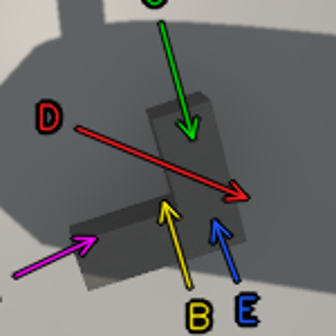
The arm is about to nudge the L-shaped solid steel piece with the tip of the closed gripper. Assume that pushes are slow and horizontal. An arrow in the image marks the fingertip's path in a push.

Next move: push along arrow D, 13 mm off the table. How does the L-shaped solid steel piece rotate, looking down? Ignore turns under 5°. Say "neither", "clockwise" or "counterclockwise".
clockwise
